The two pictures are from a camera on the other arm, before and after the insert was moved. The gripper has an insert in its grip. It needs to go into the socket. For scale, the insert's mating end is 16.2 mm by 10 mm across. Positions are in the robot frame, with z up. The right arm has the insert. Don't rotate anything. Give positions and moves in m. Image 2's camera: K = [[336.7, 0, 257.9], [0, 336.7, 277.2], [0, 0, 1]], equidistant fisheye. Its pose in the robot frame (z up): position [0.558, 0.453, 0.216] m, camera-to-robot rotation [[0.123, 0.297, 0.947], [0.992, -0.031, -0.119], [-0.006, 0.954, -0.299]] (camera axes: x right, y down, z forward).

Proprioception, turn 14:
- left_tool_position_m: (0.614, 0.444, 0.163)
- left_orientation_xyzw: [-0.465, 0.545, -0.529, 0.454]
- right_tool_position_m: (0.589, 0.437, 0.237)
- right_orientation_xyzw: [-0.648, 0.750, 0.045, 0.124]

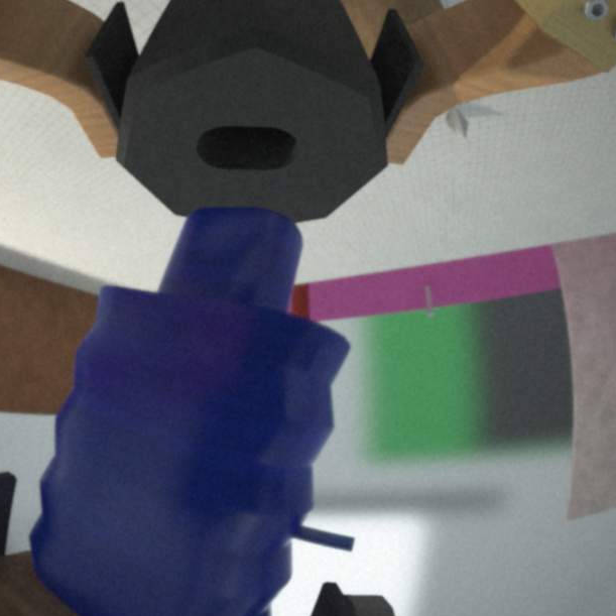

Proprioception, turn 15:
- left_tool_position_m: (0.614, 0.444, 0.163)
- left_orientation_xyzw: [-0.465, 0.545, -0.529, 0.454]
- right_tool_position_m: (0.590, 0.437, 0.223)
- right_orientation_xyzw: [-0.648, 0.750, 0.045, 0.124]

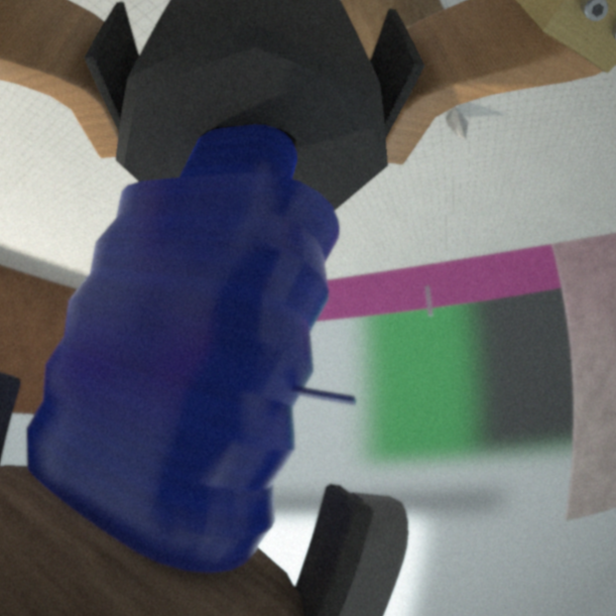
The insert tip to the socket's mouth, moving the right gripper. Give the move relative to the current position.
(0.002, 0.000, -0.002)
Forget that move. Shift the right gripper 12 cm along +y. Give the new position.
(0.590, 0.557, 0.223)
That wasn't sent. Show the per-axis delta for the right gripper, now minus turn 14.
(0.001, 0.000, -0.014)
